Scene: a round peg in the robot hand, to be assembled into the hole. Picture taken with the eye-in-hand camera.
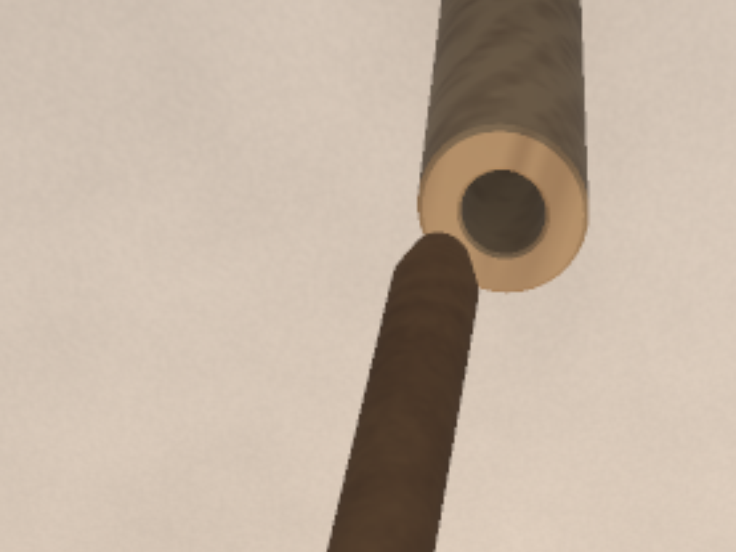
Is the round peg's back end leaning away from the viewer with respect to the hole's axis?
yes

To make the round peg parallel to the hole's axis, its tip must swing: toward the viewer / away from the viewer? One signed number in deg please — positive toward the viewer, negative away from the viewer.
-4

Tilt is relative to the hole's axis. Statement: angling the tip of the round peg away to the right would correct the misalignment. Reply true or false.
false

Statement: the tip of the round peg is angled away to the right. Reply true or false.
true

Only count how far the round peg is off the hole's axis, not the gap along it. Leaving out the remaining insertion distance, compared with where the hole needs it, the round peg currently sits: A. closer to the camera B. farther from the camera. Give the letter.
A

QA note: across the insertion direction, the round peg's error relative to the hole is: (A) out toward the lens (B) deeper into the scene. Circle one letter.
A

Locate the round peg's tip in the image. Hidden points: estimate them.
(441, 260)

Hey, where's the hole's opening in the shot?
(503, 214)

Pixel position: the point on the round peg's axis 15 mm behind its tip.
(415, 383)

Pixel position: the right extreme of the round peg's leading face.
(470, 264)

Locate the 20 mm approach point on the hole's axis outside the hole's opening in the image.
(498, 347)

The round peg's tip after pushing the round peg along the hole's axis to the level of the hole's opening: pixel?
(448, 182)

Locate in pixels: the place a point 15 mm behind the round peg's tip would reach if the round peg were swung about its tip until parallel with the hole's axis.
(430, 371)
